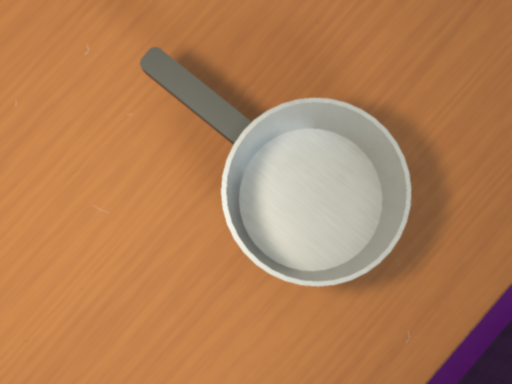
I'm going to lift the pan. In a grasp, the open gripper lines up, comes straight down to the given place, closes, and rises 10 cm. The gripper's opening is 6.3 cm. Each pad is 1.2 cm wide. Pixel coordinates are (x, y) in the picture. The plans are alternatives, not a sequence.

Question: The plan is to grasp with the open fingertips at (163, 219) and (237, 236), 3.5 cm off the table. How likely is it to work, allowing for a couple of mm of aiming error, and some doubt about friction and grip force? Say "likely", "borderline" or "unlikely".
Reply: unlikely

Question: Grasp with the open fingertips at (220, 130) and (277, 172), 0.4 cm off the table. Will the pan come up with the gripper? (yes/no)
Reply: no
